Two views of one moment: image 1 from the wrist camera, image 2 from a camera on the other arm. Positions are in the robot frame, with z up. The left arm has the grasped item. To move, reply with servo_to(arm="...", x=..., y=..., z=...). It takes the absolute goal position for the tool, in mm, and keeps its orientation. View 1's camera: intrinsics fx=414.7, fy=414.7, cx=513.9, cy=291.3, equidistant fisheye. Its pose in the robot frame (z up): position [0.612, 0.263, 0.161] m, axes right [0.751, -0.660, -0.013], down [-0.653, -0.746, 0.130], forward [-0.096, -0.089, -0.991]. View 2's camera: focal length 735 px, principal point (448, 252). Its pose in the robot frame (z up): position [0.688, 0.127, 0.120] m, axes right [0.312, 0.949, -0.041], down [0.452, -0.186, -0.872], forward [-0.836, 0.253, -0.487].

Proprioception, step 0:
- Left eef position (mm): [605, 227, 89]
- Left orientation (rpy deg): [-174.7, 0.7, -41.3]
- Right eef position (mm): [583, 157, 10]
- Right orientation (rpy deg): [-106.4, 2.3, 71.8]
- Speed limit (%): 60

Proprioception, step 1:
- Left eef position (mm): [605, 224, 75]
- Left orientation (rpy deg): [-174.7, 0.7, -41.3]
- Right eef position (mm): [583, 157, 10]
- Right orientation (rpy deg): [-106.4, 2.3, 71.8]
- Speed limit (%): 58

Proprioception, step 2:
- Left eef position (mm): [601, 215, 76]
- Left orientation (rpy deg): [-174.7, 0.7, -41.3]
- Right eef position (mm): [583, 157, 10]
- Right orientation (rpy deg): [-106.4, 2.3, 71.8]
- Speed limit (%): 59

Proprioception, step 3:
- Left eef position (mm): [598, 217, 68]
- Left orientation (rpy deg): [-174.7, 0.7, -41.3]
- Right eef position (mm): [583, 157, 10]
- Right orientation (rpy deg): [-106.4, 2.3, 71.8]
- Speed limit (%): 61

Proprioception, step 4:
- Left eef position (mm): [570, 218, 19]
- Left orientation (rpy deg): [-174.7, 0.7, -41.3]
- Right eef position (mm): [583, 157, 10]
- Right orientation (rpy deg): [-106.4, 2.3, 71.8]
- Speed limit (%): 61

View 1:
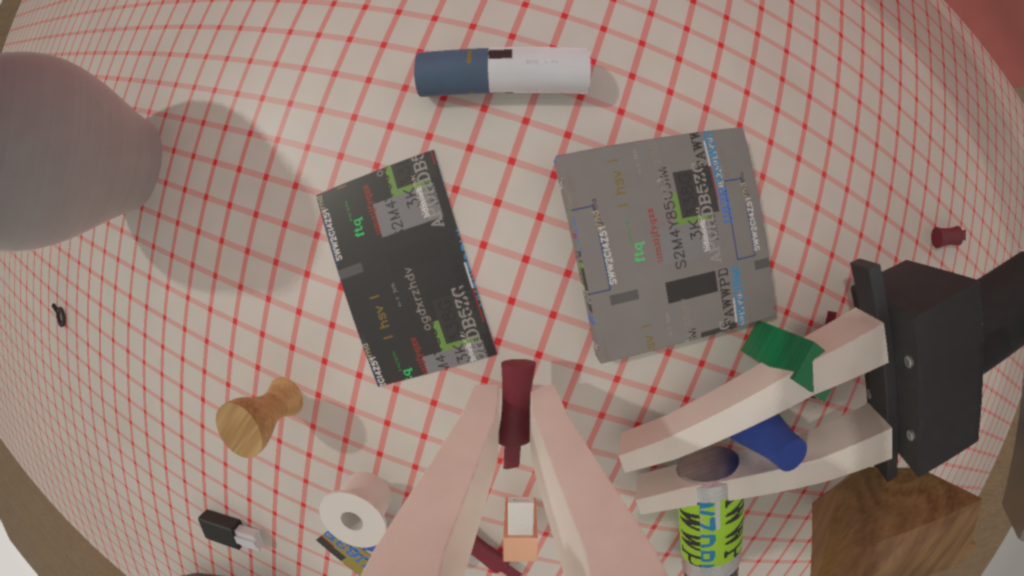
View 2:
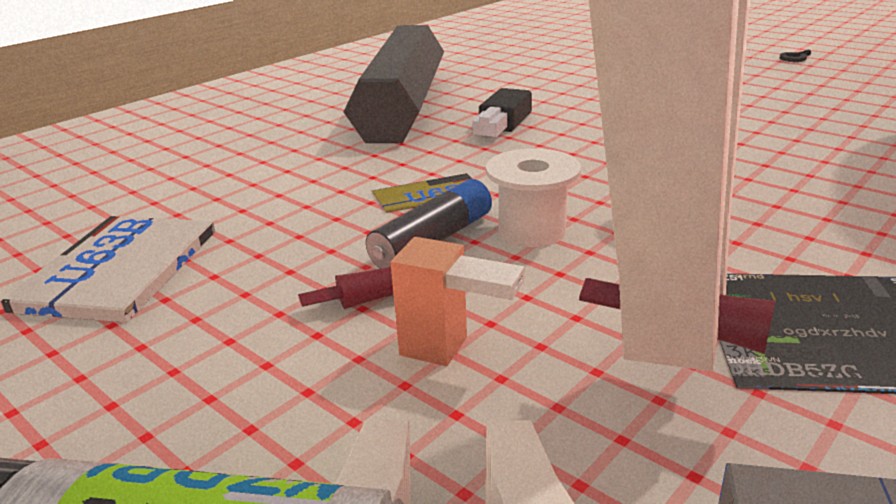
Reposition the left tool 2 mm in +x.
servo_to(arm="left", x=572, y=218, z=19)
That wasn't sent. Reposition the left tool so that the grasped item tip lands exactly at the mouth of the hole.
servo_to(arm="left", x=563, y=204, z=19)
